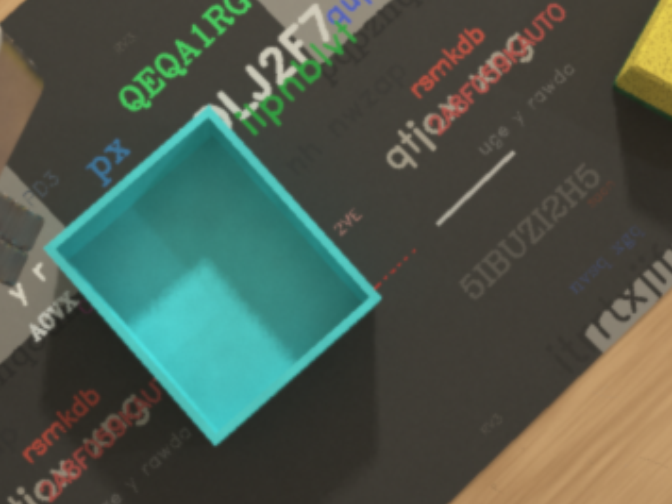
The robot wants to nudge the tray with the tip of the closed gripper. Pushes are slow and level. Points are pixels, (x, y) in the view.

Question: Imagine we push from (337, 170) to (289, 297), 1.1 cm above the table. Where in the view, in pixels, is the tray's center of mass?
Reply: (215, 279)

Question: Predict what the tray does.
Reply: It slides, and turns clockwise by about 20° (seen from above).
